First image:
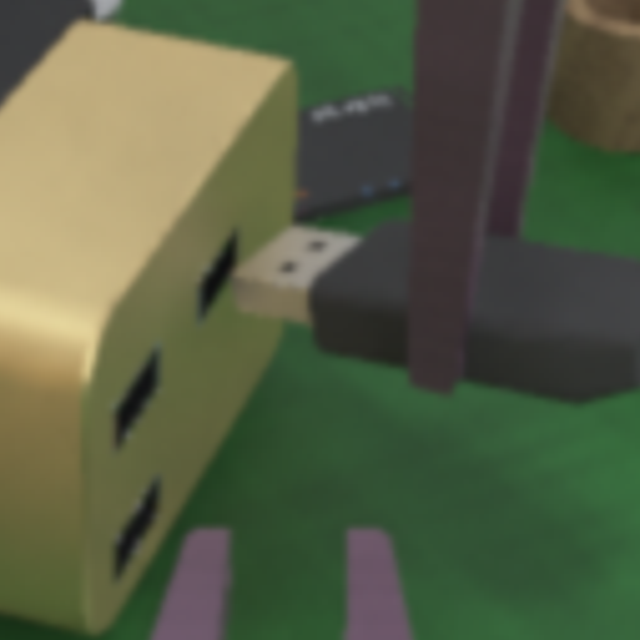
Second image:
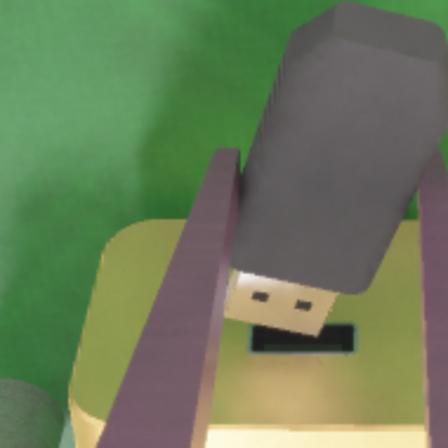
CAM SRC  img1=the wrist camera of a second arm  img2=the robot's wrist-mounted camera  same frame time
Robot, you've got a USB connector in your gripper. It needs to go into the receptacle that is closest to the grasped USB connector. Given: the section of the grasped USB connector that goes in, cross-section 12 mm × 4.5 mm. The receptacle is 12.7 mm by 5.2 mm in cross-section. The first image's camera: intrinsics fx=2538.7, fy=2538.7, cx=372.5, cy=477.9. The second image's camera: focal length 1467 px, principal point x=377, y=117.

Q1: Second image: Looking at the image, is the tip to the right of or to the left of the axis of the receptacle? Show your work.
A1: Tip at x=272, y=312, receptacle at x=302, y=338
Gap along the axis ≈ 4.0 mm
Pushed straight in, it lands at x=273, y=337
Its miss has a component of 29.5 px to the left
Scale that way ≈ 8.08 px/mm
Offset = 29.5 / 8.08 = 3.7 mm
Answer: Left
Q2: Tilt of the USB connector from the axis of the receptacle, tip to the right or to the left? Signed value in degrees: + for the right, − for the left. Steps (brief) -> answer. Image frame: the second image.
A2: Tip at x=272, y=312
30 mm back along its center line: x=337, y=155
If it were straight, that would be at x=262, y=107
The difference has a component of 72.5 px to the right
At about 9.13 px/mm, that's 72.5 / 9.13 = 7.9 mm
Its tail end leans asin(7.9 / 30) = 15° that way, so its tip points to the left
Answer: -15
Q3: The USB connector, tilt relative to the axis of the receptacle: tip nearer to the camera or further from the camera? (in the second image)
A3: Further
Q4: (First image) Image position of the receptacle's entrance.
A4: x=217, y=275
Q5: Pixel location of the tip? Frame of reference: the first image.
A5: x=263, y=267
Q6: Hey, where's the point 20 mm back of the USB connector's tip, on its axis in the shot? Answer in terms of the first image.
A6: x=416, y=295
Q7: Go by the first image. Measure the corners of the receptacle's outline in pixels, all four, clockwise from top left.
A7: x=237, y=226, x=236, y=266, x=197, y=326, x=198, y=285
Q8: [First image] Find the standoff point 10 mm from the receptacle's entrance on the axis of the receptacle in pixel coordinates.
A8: x=305, y=294
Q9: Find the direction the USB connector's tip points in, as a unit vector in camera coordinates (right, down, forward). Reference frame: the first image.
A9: [-0.83, -0.19, 0.53]
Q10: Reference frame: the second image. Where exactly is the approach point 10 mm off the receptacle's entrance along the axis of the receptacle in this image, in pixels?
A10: x=300, y=275
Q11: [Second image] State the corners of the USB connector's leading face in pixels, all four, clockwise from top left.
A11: x=226, y=288, x=320, y=307, x=318, y=337, x=222, y=318
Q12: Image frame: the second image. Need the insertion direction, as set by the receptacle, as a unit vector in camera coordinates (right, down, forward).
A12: [-0.01, 0.83, 0.55]
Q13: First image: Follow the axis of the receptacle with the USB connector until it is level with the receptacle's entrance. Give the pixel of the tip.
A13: x=228, y=259
